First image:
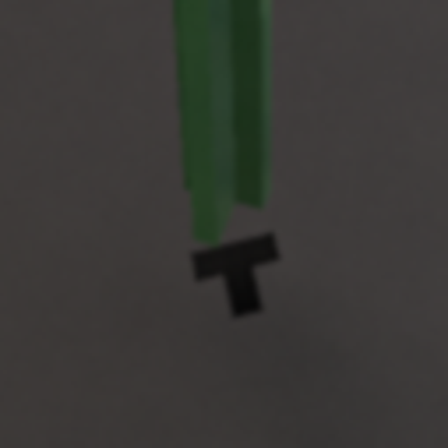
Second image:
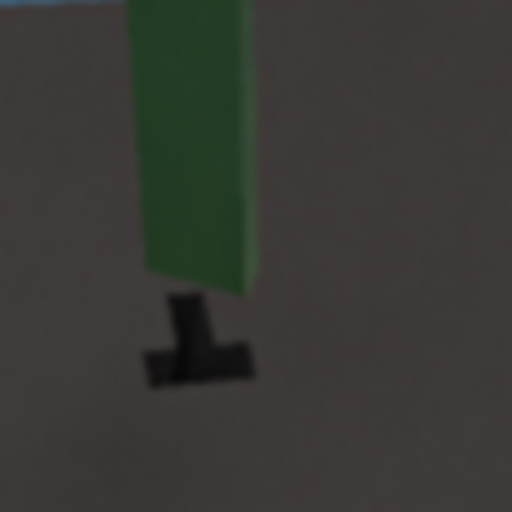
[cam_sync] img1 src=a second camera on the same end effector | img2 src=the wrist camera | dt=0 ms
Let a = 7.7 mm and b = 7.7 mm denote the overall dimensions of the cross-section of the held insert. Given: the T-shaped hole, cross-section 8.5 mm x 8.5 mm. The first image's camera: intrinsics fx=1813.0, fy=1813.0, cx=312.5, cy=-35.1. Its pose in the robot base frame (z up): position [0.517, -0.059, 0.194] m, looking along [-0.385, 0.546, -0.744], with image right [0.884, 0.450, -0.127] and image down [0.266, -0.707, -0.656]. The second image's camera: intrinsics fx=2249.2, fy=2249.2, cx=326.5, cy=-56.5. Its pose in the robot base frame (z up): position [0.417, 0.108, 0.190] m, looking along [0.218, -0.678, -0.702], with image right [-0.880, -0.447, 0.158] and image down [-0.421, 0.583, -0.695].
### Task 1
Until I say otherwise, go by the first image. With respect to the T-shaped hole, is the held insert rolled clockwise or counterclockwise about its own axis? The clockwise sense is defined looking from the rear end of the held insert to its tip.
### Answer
Clockwise
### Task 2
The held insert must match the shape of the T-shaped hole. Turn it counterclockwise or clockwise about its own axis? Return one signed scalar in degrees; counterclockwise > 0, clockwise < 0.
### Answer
29.2
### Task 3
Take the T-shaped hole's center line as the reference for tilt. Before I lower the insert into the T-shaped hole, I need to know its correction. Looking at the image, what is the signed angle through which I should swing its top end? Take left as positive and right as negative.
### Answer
8.3°
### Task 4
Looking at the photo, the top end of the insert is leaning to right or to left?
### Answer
right
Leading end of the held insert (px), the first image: (219, 209)
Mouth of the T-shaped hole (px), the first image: (239, 278)
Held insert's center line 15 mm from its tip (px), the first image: (215, 107)
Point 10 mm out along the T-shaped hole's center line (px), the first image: (222, 220)
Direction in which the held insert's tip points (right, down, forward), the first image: [-0.02, 0.68, 0.73]
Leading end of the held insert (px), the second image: (212, 242)
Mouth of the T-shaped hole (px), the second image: (194, 337)
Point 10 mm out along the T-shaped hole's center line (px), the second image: (209, 260)
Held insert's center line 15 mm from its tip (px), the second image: (207, 115)
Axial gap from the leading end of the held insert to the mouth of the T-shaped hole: 12.0 mm
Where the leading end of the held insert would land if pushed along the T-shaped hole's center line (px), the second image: (193, 336)
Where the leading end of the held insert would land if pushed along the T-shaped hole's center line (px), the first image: (240, 279)
